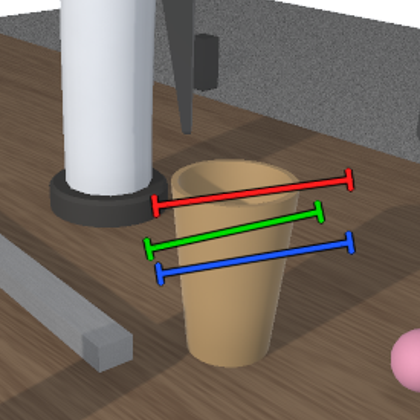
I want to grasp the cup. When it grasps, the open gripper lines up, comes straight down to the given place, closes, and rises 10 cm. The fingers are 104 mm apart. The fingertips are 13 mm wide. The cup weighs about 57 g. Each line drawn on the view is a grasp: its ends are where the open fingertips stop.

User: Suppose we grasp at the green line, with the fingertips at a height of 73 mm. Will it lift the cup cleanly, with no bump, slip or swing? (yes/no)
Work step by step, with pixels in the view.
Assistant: Open fingertips: (148, 249) and (319, 211)
Way in: clear.
The fingers overlap it by 25 mm from their tips.
Width at the pads: 64 mm
Once gripped, the pads press on it head-on.
Weight: about 57 g
Center of mass: (231, 269), 5 mm horizontally from the middle of where it's gripped
The pads can hold that.
Answer: yes
